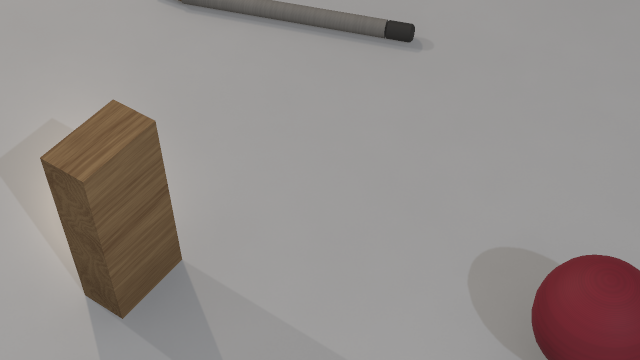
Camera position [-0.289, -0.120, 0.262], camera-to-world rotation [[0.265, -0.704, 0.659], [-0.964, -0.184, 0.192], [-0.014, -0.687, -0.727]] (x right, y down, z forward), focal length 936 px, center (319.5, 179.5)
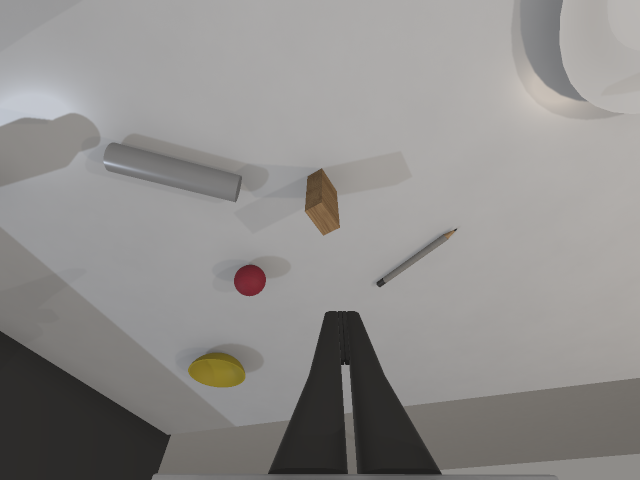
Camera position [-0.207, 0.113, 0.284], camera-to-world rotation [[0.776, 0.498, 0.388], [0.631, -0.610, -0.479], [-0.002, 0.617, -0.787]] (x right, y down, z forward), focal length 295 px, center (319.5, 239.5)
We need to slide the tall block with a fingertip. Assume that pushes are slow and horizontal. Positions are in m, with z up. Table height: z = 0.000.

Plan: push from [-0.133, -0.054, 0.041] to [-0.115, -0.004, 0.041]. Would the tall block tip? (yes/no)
yes
